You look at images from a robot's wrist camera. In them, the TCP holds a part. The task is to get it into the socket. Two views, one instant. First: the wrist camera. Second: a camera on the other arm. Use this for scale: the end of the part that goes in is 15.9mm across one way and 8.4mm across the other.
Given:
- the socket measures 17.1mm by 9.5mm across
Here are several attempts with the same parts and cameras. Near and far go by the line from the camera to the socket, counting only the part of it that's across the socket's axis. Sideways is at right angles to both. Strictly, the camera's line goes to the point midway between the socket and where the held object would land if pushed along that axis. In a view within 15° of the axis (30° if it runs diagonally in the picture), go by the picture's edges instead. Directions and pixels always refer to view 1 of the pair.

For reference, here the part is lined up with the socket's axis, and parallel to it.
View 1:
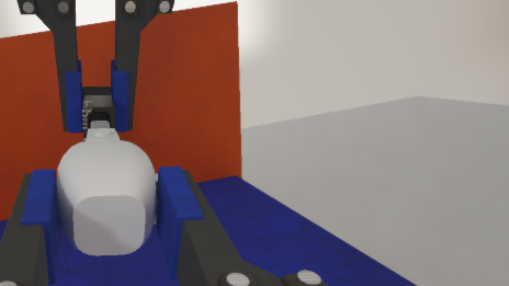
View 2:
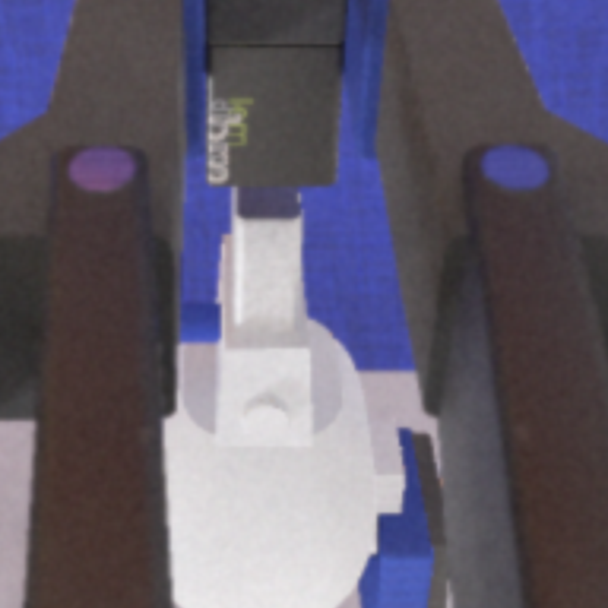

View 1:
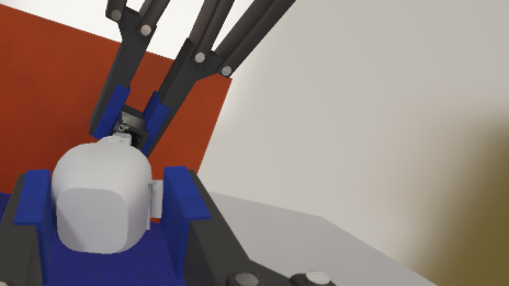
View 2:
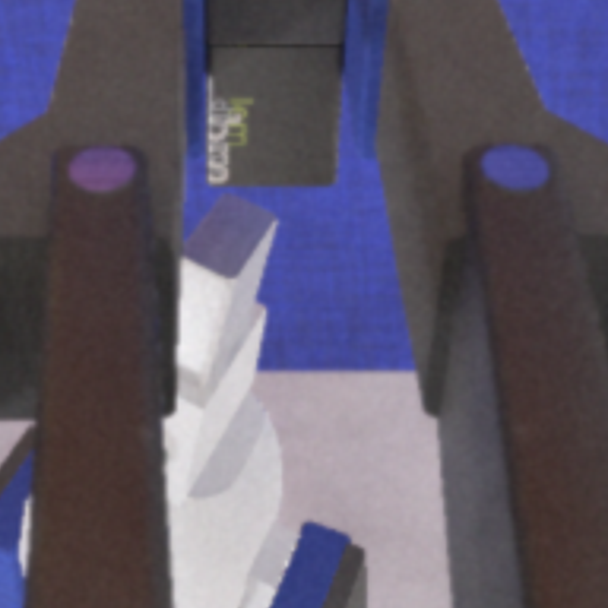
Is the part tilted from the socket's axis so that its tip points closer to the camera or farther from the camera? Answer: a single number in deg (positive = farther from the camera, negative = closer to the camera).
7
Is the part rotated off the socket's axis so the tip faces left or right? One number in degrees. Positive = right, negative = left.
9
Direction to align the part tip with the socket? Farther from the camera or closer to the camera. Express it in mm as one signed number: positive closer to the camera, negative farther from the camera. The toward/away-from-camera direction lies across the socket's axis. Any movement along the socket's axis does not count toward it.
-5.4
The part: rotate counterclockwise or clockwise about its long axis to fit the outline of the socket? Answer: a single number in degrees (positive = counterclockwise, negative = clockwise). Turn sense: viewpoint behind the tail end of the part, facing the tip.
-25

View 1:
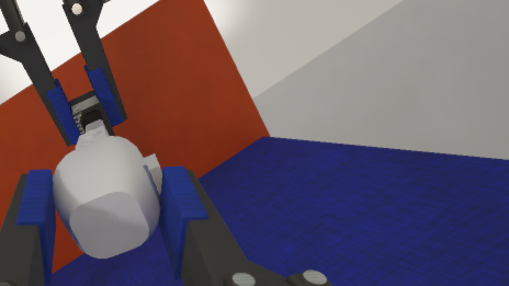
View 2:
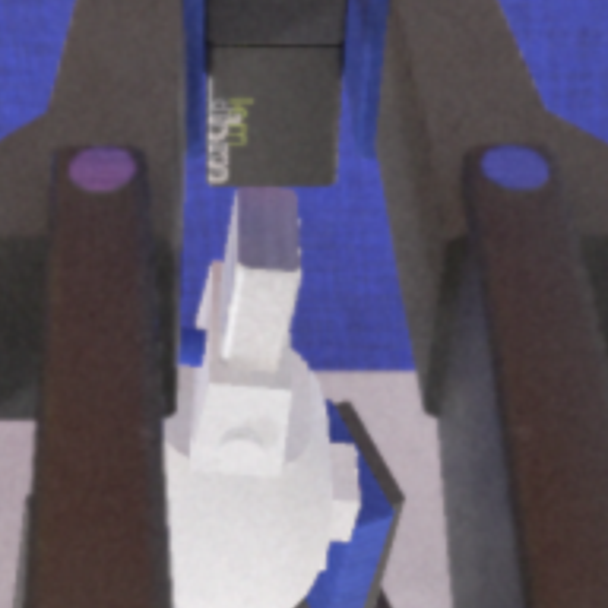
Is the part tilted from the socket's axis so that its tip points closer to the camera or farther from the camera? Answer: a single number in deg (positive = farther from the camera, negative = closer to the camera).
-4
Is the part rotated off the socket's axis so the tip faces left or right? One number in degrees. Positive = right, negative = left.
7
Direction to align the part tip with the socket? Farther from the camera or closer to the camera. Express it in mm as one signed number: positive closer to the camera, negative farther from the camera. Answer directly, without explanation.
-0.3
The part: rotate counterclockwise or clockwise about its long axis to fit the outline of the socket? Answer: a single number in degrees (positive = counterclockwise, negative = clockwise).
-1

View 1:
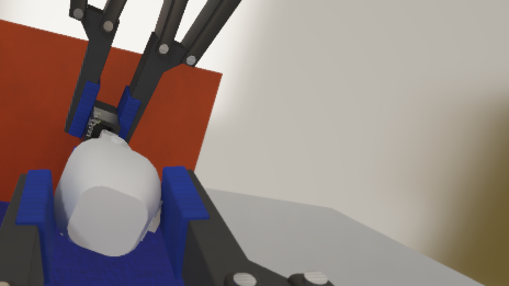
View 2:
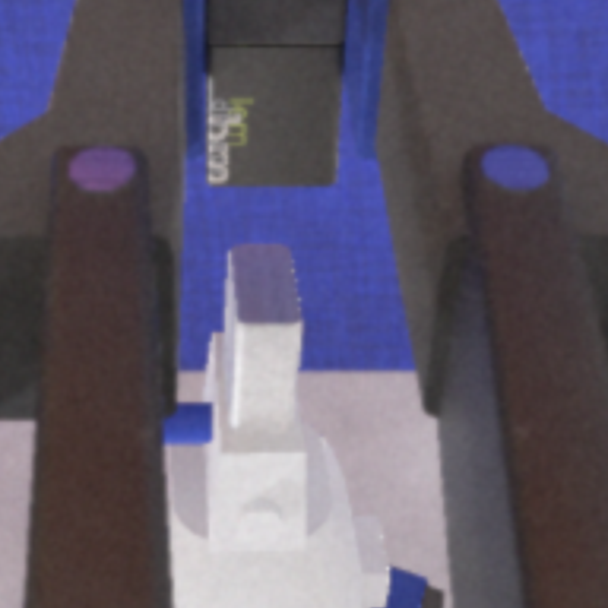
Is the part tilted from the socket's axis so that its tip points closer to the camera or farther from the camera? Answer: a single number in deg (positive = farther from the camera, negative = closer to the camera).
3
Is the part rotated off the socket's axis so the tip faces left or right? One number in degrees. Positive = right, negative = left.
1
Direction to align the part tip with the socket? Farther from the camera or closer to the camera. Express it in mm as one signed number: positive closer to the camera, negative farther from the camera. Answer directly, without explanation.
-4.9
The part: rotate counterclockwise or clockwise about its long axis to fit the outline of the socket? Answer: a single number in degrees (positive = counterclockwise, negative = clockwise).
3
